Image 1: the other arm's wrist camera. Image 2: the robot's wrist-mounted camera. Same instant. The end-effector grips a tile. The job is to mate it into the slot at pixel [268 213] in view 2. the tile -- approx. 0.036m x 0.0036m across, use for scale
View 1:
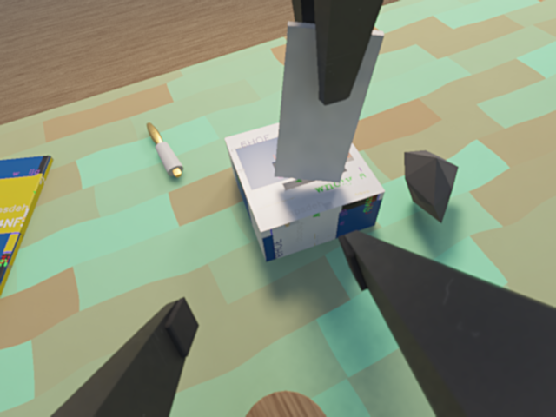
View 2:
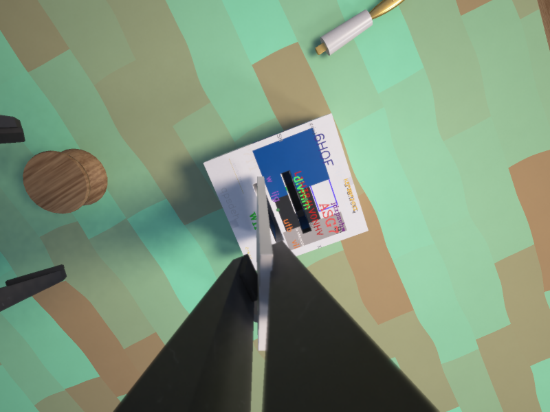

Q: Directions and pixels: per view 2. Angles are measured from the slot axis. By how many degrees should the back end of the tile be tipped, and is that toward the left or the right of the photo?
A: 3°, toward the left.
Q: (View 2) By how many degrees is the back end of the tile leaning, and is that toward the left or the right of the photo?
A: 3°, toward the right.
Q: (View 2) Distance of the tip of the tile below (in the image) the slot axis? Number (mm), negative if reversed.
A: -5
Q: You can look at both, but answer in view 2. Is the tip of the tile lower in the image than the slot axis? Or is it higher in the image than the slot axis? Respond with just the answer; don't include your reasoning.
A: Higher
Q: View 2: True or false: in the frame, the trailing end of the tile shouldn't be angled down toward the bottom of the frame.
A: True
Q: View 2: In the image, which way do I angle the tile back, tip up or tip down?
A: Tip down
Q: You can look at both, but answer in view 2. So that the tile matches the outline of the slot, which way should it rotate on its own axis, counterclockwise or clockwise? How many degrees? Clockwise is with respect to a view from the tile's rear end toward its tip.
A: Counterclockwise, 23 deg
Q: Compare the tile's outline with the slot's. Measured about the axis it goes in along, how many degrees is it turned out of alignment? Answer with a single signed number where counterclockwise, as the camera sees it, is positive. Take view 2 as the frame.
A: -23 degrees
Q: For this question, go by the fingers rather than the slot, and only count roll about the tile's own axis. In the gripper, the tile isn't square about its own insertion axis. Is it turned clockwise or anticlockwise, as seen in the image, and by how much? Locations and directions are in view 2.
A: clockwise, 24°
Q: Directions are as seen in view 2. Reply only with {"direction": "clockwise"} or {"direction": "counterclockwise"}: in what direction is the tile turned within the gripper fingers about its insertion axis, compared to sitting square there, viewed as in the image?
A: {"direction": "clockwise"}
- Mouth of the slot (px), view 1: (315, 177)
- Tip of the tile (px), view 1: (307, 177)
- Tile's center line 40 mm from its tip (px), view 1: (318, 117)
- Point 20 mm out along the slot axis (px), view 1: (316, 151)
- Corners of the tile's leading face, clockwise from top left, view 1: (274, 172), (339, 178), (340, 183), (273, 177)
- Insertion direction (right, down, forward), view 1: [0.05, 0.58, 0.81]
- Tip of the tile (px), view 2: (259, 207)
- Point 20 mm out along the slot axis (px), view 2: (268, 223)
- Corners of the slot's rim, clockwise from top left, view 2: (252, 184), (260, 181), (283, 240), (275, 243)
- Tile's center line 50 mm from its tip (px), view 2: (262, 254)
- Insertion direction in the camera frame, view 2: [-0.02, -0.25, 0.97]
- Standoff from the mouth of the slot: 5 mm
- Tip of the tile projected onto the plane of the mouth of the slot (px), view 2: (260, 205)
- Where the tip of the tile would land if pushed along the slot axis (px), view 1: (307, 183)
